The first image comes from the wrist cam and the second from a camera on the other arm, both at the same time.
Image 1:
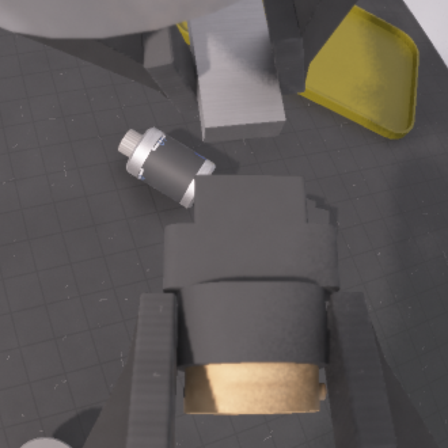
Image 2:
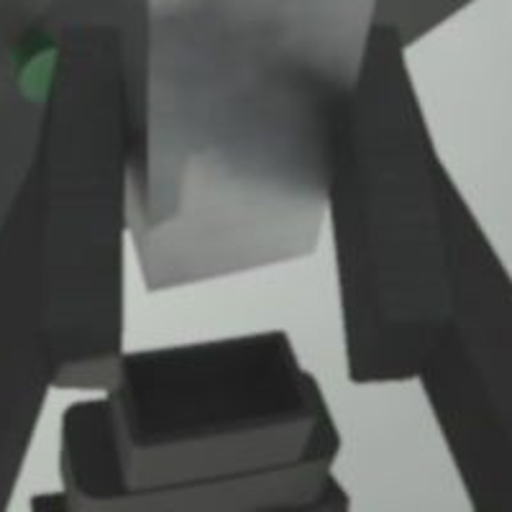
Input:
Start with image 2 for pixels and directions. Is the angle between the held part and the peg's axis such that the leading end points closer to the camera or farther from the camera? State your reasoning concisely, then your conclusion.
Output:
Leading end at [213, 386]
30 mm back along its center line: [187, 489]
If it were straight, that would be at [202, 458]
The difference has a component of 34.3 px closer to the camera
At about 5.82 px/mm, that's 34.3 / 5.82 = 5.9 mm
Its rear end leans asin(5.9 / 30) = 11° that way, so its leading end points farther from the camera
=> Farther
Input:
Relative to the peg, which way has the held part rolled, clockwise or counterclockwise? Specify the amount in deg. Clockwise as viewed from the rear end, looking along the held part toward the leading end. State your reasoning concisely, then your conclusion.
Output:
Across its leading end, its midline runs from [120, 399] to [302, 370]
Matched to the peg, that would run from [120, 401] to [302, 368]
So it's rolled about 1° counterclockwise
=> Counterclockwise, 1°
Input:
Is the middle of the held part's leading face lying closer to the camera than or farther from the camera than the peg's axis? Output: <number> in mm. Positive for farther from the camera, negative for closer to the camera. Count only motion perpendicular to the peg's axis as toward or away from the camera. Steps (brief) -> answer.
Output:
Image 2: leading end at [213, 386], peg at [219, 235]
Image 1: leading end at [247, 188], peg at [243, 131]
Let g be the gap along the axis, d the offset away from image 2's camera, and s the offset to the right in image 2
s ≈ 1.8 mm
In image 2 it looks 20.6 mm out along the axis: 0.52 g - 0.85 d + 0.01 s = 20.6
In image 1 it looks 13.5 mm out along the axis: 0.94 g + 0.33 d - 0.08 s = 13.5
Solving: g = 18.9 mm, d = -12.6 mm
=> -12.6
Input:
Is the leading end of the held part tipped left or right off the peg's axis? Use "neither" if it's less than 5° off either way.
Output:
neither
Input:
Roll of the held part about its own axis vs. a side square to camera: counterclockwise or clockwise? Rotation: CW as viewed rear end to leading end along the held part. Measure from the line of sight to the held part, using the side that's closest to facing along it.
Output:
Clockwise
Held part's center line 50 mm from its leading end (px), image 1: [252, 402]
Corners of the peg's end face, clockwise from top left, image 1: [205, 127], [285, 120], [278, 135], [203, 142]
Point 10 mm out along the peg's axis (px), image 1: [248, 166]
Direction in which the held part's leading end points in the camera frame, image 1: [0.01, -0.94, 0.34]
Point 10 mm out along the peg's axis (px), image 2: [214, 274]
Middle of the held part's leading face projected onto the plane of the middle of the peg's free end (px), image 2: [223, 324]
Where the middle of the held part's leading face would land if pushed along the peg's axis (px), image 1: [236, 115]
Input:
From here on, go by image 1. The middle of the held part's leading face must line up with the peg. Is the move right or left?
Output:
Right
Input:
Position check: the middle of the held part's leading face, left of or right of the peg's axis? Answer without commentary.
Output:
Left
